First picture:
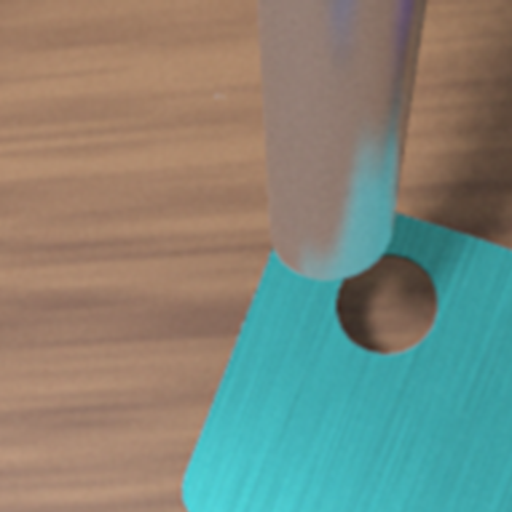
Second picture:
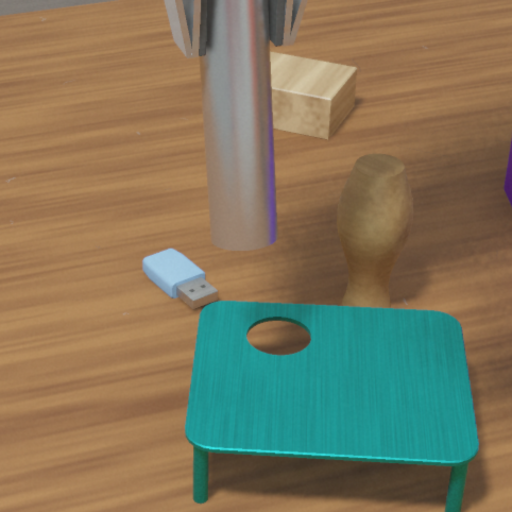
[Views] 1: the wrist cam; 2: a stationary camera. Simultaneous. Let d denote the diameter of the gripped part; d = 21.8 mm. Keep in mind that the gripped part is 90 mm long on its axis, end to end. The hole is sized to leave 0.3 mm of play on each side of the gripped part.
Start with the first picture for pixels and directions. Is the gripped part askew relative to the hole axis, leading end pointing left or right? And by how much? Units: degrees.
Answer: right, 2.8°
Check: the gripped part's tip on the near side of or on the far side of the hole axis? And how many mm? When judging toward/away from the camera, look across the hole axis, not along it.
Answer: near side, 3.6 mm
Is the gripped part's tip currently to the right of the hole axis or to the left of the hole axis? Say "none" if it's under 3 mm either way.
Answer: left
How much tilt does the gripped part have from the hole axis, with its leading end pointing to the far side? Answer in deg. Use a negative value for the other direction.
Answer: -10.6
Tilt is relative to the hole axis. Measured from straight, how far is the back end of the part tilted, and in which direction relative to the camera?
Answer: 10.6°, away from the camera
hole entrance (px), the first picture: (386, 303)
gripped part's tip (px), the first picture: (330, 224)
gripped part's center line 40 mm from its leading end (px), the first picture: (339, 40)
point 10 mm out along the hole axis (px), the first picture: (391, 286)
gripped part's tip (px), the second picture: (244, 237)
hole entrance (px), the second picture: (278, 335)
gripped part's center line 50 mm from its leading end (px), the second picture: (236, 87)
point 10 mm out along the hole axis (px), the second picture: (280, 312)
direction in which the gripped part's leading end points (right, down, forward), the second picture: [0.08, 0.90, 0.42]
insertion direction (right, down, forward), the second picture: [0.01, 0.82, 0.58]
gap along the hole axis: 43.2 mm
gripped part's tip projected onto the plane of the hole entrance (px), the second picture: (241, 344)
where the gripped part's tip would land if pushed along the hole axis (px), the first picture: (322, 310)
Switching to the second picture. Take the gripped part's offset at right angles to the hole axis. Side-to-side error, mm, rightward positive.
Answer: -12.8 mm
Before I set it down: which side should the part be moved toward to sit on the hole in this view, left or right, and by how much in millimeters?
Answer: Right, 12.8 millimeters
